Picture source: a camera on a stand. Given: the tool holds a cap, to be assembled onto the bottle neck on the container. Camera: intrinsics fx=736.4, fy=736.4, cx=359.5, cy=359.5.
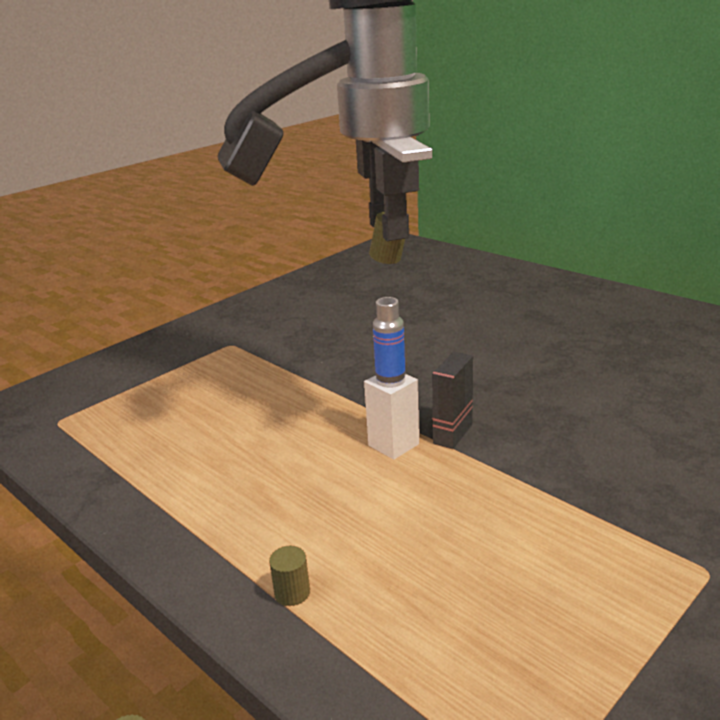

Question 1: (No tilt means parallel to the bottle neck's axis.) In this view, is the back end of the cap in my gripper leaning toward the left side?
No
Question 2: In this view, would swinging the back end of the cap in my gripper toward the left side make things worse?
No
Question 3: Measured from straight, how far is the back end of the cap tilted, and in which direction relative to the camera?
7.7°, toward the camera
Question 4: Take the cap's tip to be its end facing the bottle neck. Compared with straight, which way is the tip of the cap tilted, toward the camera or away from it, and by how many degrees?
Away from the camera, 7.7°
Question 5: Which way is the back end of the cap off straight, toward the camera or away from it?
Toward the camera, by 7.7°.
